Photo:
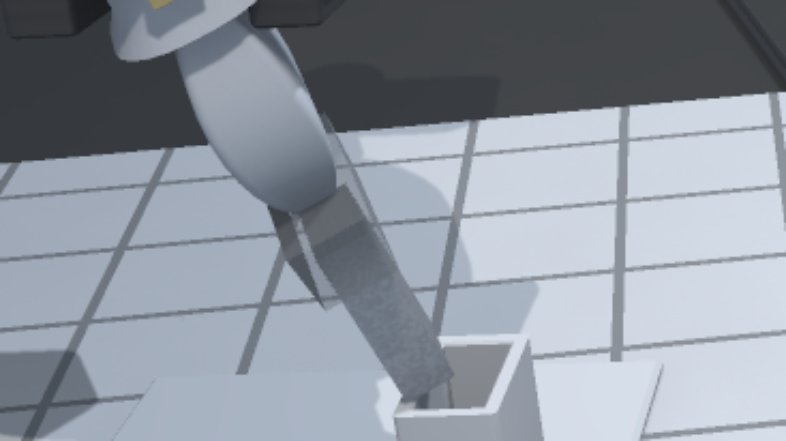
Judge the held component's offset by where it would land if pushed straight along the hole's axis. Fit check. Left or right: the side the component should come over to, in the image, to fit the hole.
Right

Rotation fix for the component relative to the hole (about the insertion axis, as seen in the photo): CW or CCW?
CW

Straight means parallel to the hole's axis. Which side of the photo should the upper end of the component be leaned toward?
The right.

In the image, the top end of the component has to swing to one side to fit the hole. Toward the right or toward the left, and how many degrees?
Toward the right, 19°

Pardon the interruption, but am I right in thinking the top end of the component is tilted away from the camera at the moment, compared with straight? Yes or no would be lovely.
No

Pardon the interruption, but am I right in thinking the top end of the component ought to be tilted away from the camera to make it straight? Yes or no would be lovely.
Yes

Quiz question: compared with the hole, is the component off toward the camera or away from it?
Away from it

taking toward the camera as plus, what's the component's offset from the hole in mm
-2.2 mm

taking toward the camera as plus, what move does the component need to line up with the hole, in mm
+2.2 mm
